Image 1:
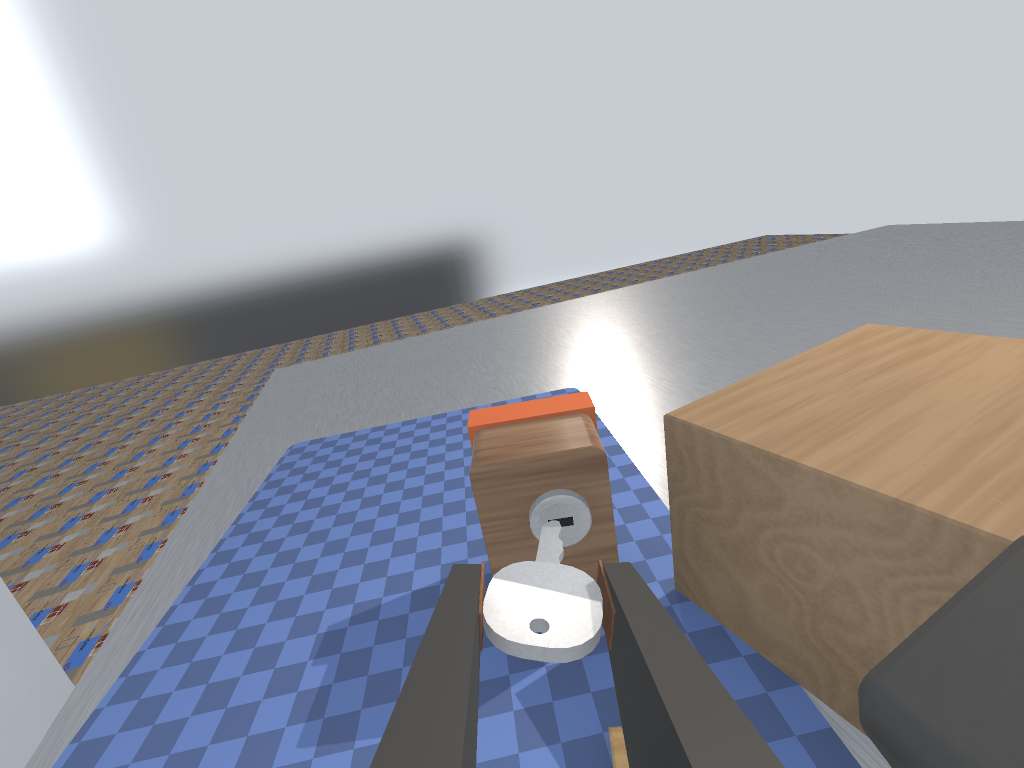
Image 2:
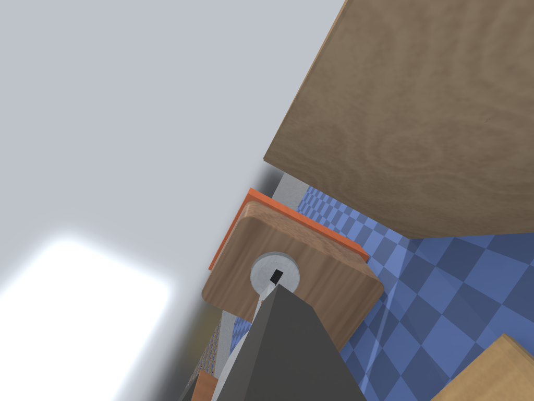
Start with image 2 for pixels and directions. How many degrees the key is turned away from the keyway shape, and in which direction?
10° clockwise
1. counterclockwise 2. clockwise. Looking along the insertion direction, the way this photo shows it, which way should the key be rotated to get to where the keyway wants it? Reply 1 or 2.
1
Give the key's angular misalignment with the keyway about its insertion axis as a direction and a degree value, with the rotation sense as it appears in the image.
clockwise 10 deg
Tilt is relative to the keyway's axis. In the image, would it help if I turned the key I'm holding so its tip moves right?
No
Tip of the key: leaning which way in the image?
Right
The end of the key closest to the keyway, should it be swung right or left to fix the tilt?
It should be swung left.
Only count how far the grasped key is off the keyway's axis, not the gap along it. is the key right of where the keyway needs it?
no
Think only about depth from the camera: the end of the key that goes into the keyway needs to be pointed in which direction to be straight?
Away from the camera
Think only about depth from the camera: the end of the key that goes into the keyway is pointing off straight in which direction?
Toward the camera
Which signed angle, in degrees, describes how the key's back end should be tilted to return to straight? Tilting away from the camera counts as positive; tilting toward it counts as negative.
-6°
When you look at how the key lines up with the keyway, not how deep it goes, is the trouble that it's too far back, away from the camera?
Yes
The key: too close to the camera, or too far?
Too far
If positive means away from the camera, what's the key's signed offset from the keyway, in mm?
+1.0 mm
